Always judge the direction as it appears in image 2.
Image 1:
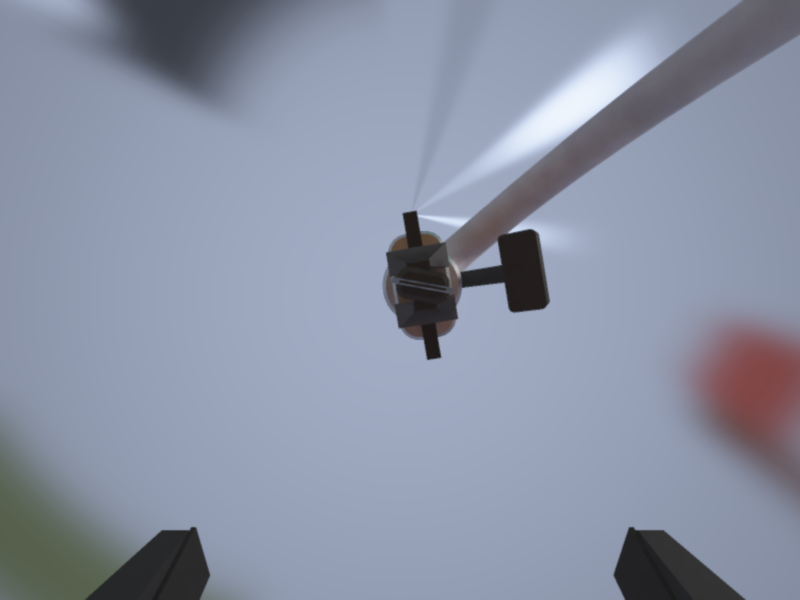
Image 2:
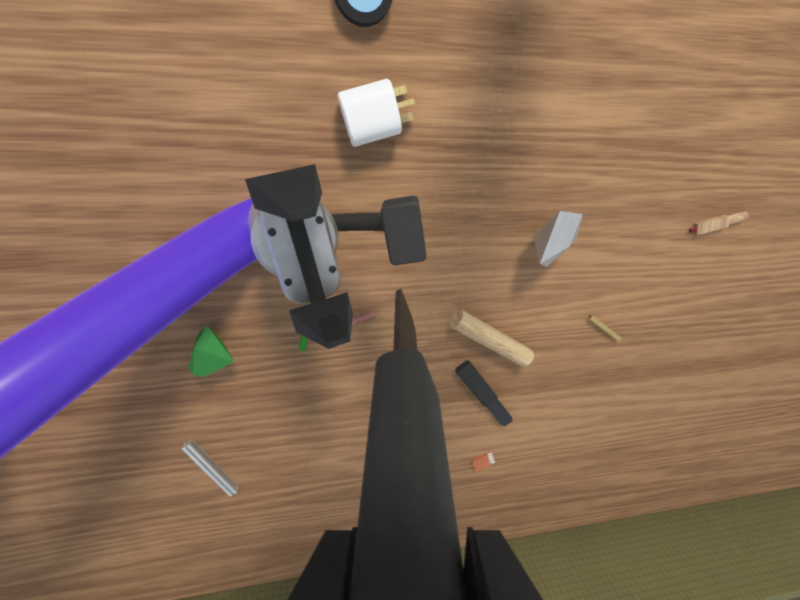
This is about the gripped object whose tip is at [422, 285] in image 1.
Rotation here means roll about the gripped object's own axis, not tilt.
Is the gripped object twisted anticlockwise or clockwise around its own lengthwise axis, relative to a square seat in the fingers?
anticlockwise

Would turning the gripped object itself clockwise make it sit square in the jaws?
yes
